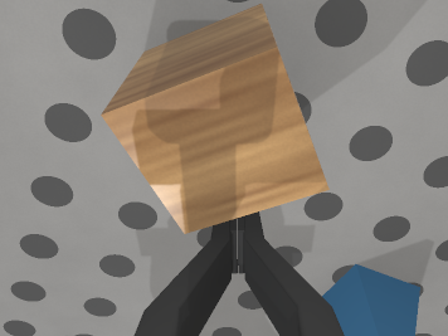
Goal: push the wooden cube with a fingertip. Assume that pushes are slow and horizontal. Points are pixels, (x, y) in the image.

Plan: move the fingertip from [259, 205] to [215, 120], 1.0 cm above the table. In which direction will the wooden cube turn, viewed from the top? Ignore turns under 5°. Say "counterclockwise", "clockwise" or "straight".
clockwise
